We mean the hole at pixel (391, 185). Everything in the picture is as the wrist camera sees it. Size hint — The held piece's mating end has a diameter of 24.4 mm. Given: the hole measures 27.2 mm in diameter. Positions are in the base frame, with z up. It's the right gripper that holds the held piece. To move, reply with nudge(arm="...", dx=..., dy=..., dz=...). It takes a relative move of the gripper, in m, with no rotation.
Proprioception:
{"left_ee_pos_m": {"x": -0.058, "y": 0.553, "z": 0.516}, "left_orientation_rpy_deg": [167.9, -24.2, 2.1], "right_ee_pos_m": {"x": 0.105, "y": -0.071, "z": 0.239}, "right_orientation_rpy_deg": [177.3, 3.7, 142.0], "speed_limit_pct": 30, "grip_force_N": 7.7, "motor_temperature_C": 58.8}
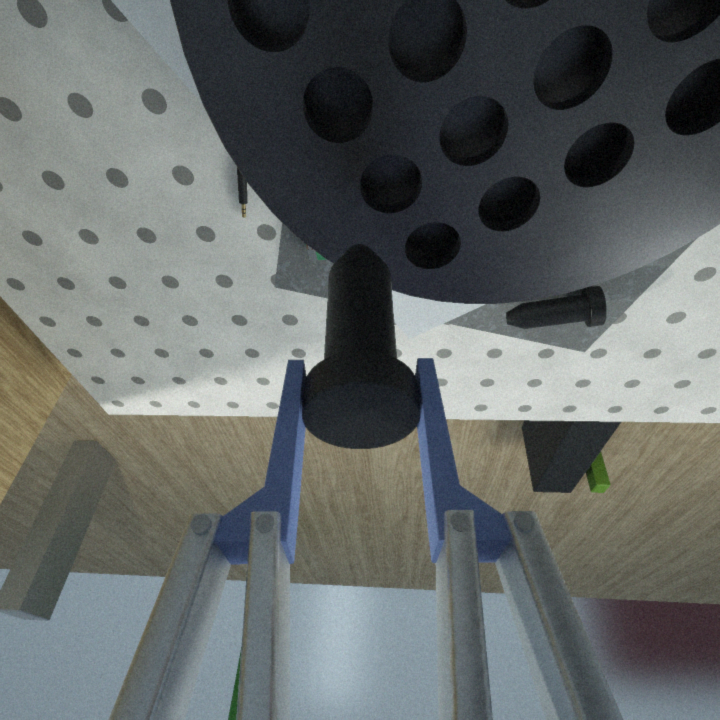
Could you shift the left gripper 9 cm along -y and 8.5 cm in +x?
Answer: nudge(arm="left", dx=0.085, dy=-0.090, dz=0.000)
